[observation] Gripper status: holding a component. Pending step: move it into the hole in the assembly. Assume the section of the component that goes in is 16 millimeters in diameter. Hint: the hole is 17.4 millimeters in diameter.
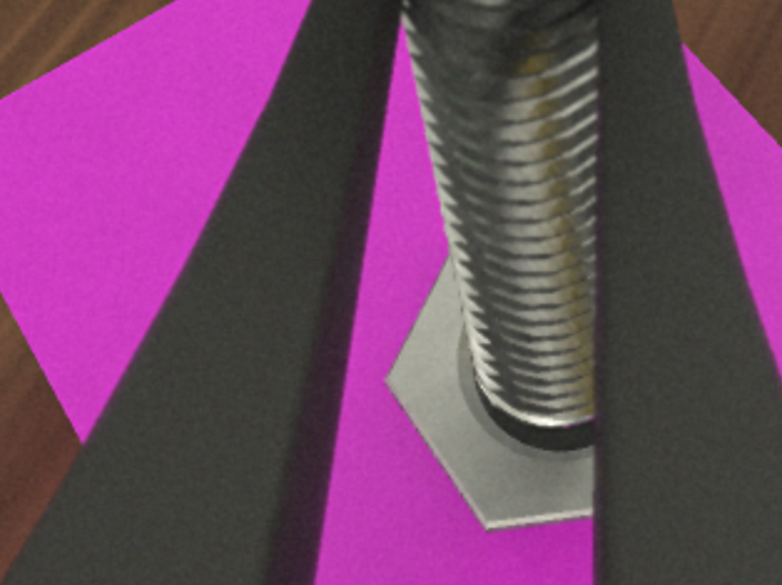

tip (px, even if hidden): [556, 346]
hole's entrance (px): [560, 355]
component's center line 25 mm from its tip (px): [537, 198]
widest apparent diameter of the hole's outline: 177 px
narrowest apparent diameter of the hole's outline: 173 px
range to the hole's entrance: 17.3 cm
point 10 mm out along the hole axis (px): [559, 310]
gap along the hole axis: 1.11 cm
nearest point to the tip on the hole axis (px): [558, 305]
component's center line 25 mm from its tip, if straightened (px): [551, 216]
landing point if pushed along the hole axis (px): [558, 395]
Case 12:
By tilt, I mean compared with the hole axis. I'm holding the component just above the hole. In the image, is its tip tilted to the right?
Yes
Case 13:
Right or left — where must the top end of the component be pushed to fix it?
It must be pushed to the right.
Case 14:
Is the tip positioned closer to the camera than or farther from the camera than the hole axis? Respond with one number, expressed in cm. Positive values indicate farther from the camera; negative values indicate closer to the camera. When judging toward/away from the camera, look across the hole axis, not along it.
-0.39
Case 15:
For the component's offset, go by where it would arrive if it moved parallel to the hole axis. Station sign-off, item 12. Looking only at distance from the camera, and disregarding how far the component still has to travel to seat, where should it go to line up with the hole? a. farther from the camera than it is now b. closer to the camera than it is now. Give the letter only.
a
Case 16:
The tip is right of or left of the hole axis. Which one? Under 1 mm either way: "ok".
ok
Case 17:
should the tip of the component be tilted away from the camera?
yes
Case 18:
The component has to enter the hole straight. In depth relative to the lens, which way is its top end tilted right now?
Away from the lens
